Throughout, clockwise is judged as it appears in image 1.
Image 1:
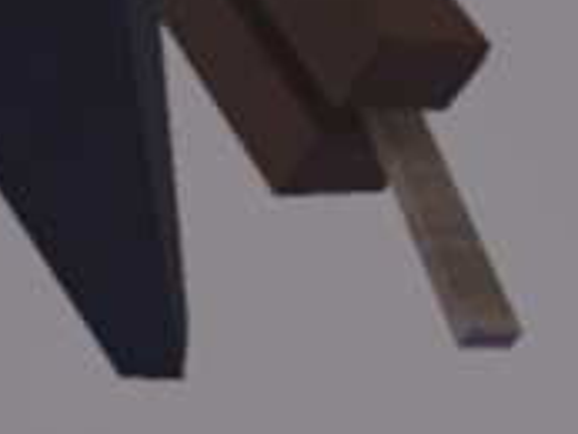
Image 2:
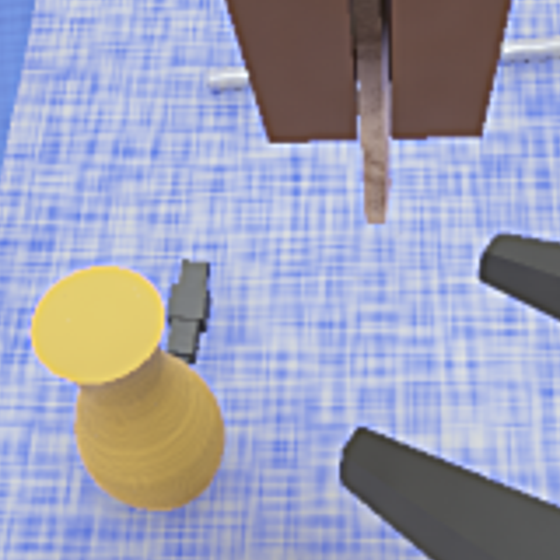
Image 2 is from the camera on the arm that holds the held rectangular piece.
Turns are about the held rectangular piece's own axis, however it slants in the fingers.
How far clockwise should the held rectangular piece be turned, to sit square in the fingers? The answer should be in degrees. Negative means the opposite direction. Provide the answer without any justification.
9
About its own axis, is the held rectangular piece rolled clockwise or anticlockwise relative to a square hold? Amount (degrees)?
anticlockwise, 9 deg
